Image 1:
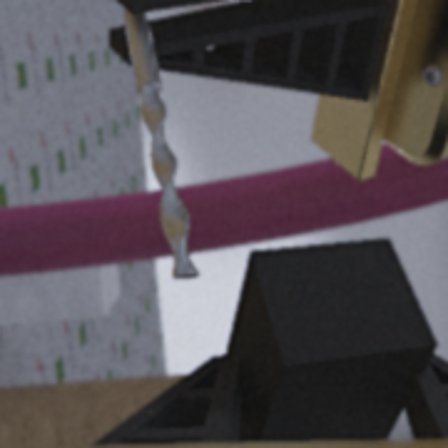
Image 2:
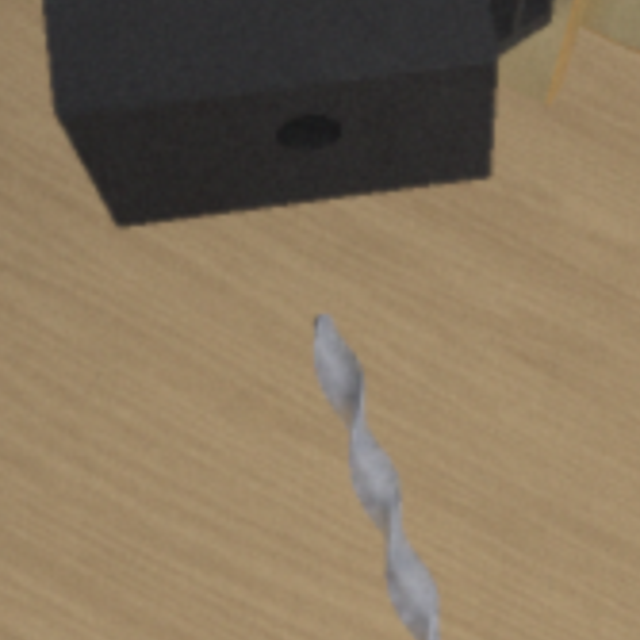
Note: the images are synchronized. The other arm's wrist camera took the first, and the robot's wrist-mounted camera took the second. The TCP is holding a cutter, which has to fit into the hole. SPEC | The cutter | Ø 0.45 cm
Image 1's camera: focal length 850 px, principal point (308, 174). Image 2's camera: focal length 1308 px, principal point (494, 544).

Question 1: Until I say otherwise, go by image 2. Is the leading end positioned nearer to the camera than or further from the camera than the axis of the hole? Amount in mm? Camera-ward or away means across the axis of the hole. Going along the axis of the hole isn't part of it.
Further, 17.3 mm

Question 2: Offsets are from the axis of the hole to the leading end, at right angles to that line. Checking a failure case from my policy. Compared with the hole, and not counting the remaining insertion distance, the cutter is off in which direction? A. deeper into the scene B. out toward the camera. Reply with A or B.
A

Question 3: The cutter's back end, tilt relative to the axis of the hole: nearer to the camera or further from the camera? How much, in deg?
0 deg

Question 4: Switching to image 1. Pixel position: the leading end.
(186, 276)

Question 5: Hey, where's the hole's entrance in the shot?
(314, 312)

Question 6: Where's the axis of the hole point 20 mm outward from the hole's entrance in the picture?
(279, 214)

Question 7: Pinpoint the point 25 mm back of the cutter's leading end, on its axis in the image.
(161, 147)

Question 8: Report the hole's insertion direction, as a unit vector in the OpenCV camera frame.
[0.28, 0.70, -0.65]

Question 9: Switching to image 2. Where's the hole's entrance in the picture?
(309, 133)

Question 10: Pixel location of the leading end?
(323, 322)

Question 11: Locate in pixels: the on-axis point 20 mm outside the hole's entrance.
(341, 346)

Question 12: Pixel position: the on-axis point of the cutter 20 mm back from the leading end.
(385, 509)

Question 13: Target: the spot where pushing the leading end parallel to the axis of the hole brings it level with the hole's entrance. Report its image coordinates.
(309, 225)

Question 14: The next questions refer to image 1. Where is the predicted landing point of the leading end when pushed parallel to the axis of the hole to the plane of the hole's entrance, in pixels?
(200, 333)

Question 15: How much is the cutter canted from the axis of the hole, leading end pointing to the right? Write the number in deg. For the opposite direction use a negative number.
-3
